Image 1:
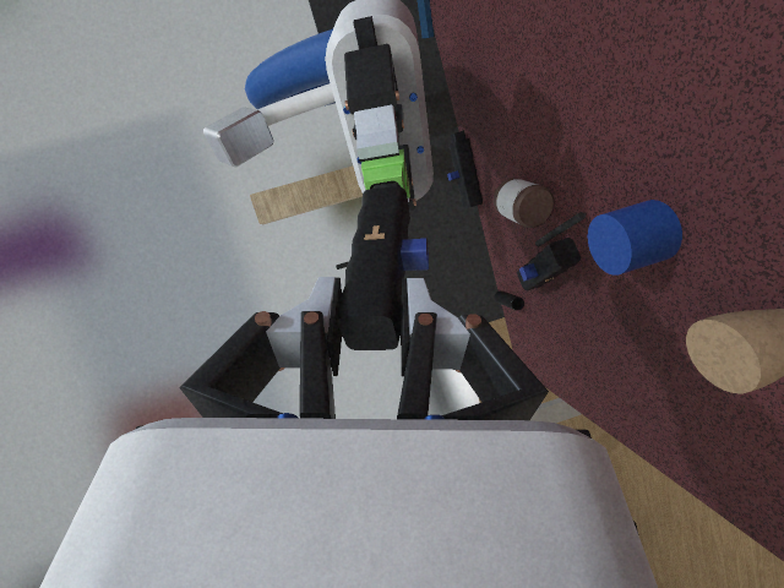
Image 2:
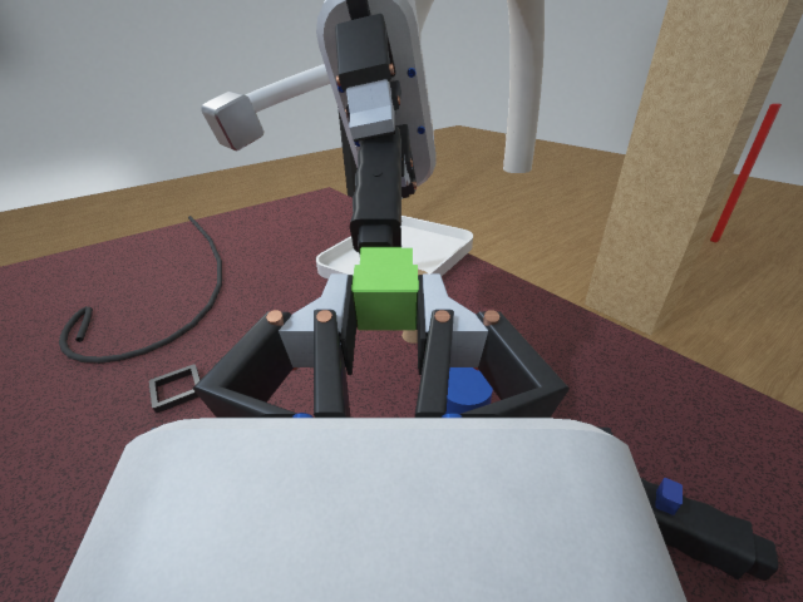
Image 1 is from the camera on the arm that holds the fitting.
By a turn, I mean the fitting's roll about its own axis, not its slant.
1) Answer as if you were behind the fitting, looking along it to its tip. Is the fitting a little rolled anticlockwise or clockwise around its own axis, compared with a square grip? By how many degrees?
anticlockwise, 10.0°

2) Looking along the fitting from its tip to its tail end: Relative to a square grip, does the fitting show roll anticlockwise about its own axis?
no

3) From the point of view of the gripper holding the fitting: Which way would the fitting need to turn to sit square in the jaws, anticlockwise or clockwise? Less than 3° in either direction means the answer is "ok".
clockwise

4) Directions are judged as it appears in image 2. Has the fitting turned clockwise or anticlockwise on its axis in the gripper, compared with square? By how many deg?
clockwise, 10.0°
